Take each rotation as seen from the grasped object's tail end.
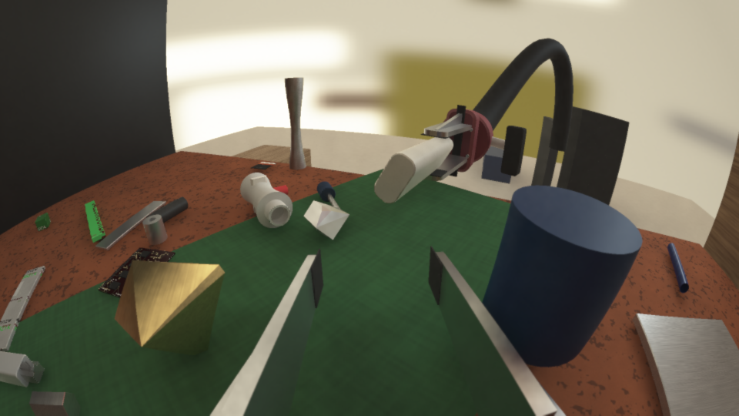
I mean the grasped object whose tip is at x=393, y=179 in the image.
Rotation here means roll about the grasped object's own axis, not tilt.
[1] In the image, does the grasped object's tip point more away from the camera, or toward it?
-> toward

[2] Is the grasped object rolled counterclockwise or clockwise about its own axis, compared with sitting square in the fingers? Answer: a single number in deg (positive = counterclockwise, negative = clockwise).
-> +27

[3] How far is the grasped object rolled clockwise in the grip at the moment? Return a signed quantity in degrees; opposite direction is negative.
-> -27
